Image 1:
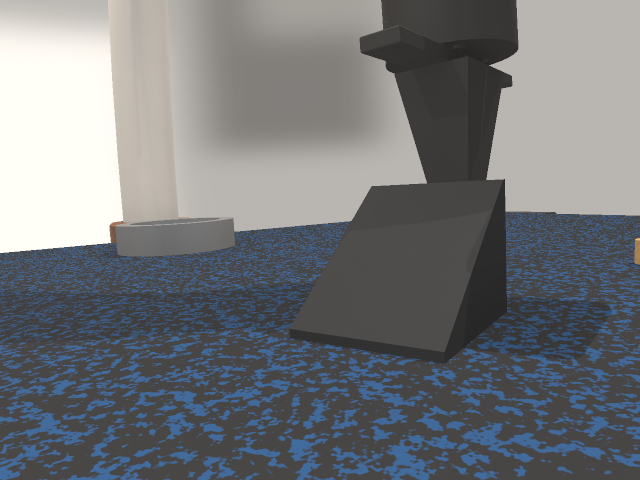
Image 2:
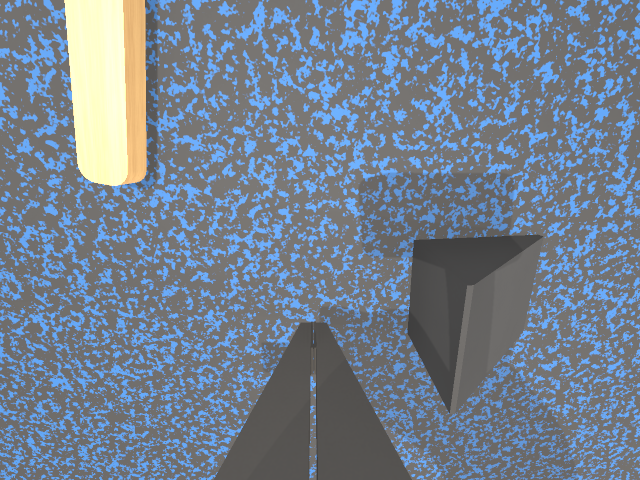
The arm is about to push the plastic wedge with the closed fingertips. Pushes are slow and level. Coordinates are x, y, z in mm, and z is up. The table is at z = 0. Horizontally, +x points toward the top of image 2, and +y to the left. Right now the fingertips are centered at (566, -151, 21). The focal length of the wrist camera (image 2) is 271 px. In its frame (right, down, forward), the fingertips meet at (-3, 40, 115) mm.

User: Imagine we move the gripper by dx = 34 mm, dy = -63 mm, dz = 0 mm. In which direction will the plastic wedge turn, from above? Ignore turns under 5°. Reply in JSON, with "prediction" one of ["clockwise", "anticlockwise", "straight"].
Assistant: {"prediction": "clockwise"}

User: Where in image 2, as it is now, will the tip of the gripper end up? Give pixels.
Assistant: (474, 257)

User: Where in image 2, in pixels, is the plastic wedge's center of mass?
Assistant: (469, 304)
